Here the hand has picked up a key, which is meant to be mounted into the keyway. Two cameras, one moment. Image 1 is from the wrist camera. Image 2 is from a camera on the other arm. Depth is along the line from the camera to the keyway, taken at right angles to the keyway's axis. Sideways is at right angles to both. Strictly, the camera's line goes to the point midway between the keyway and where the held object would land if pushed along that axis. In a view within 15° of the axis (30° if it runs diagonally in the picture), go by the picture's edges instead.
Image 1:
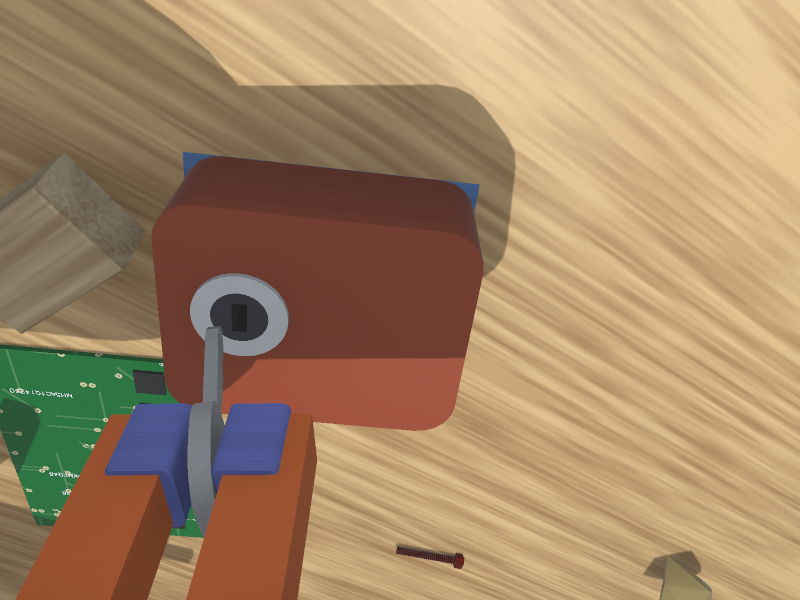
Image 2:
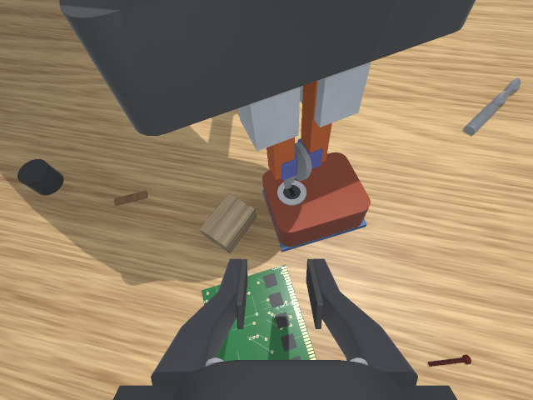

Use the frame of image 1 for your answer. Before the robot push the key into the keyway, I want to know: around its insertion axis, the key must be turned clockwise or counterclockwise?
Clockwise
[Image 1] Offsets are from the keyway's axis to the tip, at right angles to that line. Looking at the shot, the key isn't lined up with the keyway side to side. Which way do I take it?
Right
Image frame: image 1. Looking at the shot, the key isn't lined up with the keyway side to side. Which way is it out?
Left
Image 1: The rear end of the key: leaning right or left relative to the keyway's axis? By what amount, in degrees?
right, 13.7 deg
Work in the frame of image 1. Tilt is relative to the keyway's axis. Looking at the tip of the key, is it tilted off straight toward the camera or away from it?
Toward
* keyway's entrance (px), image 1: (239, 317)
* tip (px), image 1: (215, 329)
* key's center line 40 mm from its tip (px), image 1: (211, 499)
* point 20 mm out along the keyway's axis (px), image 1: (218, 376)
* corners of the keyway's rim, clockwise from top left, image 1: (231, 303), (246, 304), (247, 332), (231, 330)
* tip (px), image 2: (286, 187)
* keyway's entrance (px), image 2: (291, 192)
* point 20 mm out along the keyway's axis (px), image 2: (292, 176)
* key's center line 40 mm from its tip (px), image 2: (301, 156)
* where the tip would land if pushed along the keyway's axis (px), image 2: (286, 192)
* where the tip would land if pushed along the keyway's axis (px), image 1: (222, 312)
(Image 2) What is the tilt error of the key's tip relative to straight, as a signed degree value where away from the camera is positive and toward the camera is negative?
+5.0°
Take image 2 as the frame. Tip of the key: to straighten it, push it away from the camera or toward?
Toward
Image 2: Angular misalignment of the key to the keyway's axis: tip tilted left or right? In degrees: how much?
left, 13.8 deg
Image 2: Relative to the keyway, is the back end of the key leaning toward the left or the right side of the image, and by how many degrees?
Toward the right side, 13.8 degrees
